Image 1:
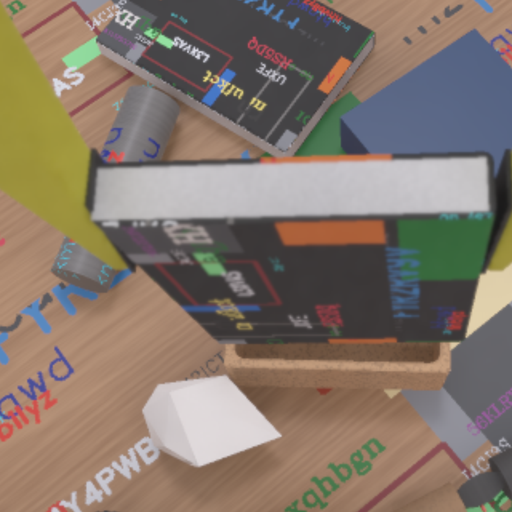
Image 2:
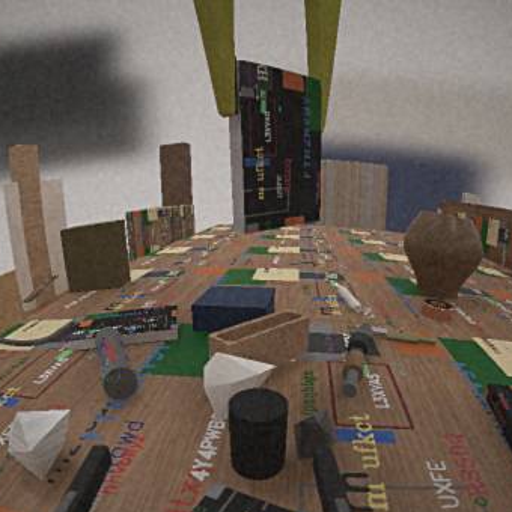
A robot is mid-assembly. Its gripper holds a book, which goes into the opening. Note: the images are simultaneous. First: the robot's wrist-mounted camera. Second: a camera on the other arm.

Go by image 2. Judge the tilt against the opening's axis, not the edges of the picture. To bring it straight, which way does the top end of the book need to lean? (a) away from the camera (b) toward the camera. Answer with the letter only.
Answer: a
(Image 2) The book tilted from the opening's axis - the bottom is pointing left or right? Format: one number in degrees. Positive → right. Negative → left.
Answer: 0.7
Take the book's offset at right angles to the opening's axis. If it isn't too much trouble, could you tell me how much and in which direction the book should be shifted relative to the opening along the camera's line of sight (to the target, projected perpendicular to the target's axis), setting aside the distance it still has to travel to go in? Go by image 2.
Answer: 7 mm away from the camera
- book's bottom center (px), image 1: [339, 321]
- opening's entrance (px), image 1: [337, 337]
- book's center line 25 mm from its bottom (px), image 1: [328, 293]
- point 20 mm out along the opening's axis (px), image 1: [336, 318]
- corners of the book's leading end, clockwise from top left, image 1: [217, 302], [464, 299], [466, 342], [215, 344]
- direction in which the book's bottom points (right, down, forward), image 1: [0.10, 0.28, 0.95]
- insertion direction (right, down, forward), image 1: [0.03, 0.33, 0.94]
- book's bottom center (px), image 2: [280, 225]
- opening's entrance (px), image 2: [262, 324]
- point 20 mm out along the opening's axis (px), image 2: [262, 291]
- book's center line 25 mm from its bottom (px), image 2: [280, 177]
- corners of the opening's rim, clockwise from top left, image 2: [214, 334], [288, 310], [304, 315], [229, 341]
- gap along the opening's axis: 59 mm
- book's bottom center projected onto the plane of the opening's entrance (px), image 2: [279, 329]
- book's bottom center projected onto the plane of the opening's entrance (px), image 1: [341, 378]
